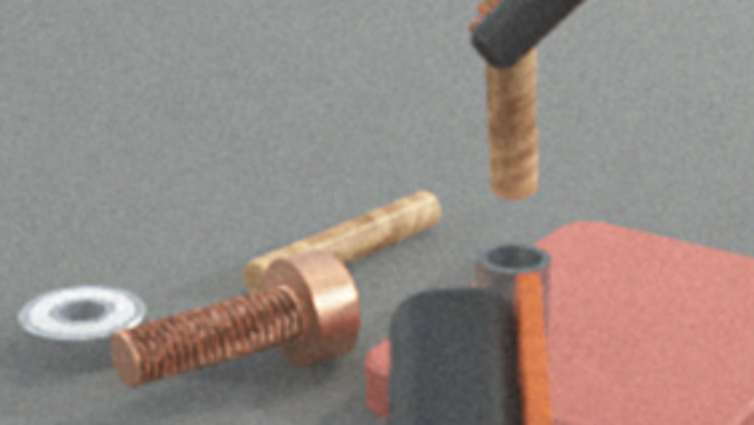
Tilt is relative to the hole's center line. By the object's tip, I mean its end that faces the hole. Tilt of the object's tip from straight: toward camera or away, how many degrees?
Away, 21.3°
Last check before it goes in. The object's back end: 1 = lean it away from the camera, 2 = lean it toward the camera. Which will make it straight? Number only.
1
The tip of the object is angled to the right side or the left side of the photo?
It is angled to the right side.
